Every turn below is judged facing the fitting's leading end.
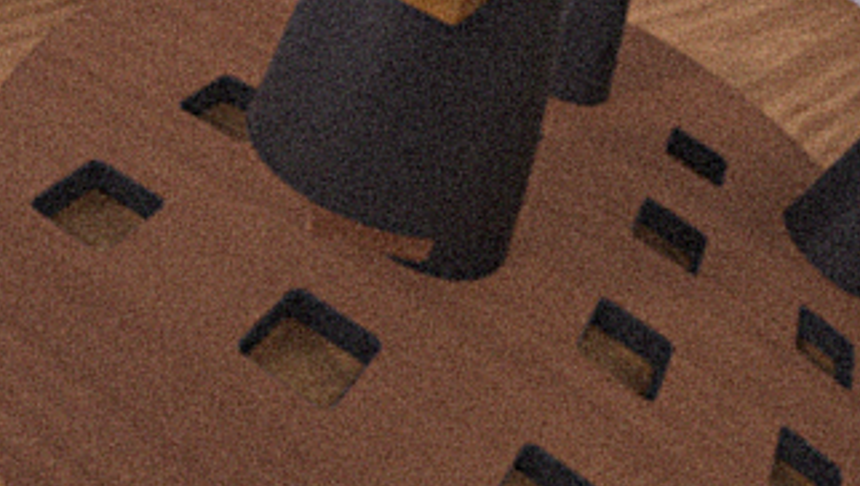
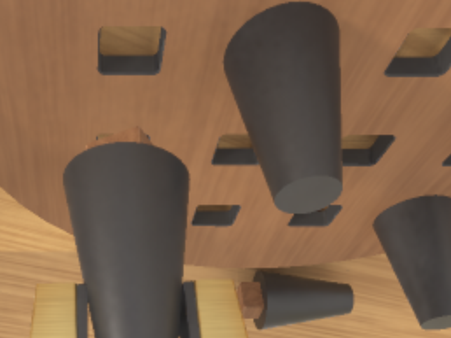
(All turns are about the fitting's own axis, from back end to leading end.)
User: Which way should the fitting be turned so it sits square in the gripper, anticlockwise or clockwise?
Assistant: Anticlockwise
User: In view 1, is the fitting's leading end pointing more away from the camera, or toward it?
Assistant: Away
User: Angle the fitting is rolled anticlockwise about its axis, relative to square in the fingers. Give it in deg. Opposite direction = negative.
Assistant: -28.1
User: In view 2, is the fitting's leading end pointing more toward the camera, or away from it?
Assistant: Away
